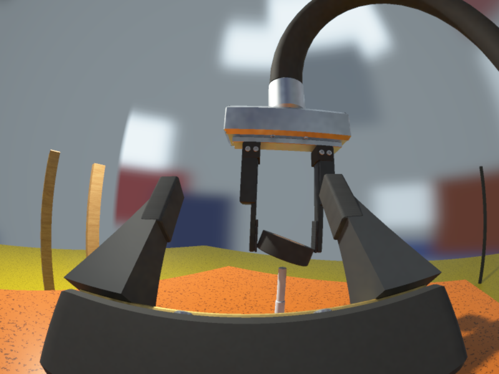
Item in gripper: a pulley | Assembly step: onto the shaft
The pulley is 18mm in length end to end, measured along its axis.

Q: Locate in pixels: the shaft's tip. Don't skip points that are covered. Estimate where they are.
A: [282, 267]
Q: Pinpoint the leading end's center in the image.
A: [281, 256]
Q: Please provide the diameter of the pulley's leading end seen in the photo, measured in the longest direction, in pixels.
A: 55 px
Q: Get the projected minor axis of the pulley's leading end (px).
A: 7 px
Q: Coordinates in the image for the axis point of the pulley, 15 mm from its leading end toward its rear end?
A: [287, 242]
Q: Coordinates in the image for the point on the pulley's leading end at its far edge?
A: [281, 253]
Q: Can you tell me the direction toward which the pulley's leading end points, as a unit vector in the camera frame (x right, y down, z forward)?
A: [-0.37, 0.92, -0.13]
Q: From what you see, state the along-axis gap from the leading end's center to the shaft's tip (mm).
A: 12.2 mm
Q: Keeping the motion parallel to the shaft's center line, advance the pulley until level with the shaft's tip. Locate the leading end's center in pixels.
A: [281, 267]
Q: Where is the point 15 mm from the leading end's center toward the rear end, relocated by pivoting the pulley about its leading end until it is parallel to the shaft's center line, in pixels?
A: [282, 241]
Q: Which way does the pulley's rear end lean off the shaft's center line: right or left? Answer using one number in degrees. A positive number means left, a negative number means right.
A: -19.6
